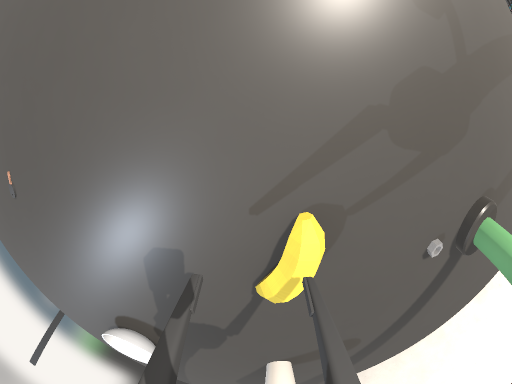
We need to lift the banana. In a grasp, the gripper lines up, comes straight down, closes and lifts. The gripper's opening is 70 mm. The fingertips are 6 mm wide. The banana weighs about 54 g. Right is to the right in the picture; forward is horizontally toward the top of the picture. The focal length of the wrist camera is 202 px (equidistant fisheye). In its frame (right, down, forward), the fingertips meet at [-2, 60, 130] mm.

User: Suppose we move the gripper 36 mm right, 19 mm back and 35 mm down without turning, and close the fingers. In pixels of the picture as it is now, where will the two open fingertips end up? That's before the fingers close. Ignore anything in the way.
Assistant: [254, 263] and [330, 261]

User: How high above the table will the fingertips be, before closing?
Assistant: 6 mm

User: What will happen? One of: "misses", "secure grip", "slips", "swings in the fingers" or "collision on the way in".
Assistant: secure grip

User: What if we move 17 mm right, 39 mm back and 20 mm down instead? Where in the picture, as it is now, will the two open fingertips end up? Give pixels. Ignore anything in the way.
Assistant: [233, 290] and [310, 289]

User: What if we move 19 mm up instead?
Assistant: [197, 297] and [307, 300]

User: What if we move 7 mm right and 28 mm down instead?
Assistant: [218, 252] and [305, 253]

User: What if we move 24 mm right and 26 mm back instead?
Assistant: [239, 300] and [326, 297]

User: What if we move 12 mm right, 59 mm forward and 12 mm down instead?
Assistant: [213, 194] and [329, 196]

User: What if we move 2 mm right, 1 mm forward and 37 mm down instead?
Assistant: [214, 244] and [298, 245]

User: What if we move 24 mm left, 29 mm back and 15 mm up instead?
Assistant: [175, 312] and [267, 319]

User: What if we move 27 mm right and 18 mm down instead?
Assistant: [242, 261] and [331, 259]
